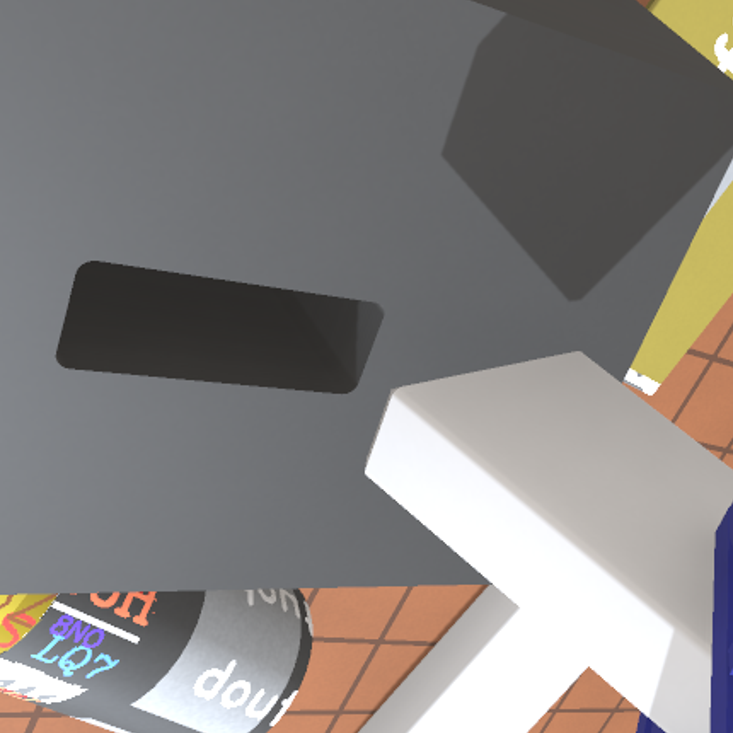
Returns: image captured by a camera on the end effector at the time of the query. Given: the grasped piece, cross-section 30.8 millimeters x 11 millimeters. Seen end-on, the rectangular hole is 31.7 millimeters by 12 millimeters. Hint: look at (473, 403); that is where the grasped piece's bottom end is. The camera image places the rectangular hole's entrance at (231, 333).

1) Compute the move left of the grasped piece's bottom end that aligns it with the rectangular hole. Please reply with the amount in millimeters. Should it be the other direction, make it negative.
16.7

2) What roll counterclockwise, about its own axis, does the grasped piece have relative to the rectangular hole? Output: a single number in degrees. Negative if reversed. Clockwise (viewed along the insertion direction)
3

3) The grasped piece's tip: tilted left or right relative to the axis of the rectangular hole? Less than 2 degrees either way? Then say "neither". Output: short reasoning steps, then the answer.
Tip at (473, 403)
30 mm back along its center line: (676, 568)
If it were straight, that would be at (608, 580)
The difference has a component of 68.5 px right
At about 9.92 px/mm, that's 68.5 / 9.92 = 6.9 mm
Its rear end leans asin(6.9 / 30) = 13° that way, so its tip points left
Answer: left

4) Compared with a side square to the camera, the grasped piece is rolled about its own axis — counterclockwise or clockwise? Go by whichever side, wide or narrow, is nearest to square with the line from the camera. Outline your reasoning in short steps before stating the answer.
Across its tip, its midline runs from (460, 435) to (486, 369)
Square to the camera, that would run from (447, 433) to (498, 372)
So it's rolled about 33° counterclockwise
Answer: counterclockwise

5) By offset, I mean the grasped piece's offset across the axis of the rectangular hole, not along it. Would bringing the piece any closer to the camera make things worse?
No

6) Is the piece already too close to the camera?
No

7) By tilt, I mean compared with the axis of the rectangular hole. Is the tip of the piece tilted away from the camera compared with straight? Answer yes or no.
no

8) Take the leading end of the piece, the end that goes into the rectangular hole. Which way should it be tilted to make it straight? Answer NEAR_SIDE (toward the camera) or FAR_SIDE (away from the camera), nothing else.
FAR_SIDE

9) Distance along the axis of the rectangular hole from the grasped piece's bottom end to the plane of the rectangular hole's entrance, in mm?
12.3 mm

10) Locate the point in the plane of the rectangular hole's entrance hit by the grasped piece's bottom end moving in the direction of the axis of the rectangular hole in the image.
(425, 341)
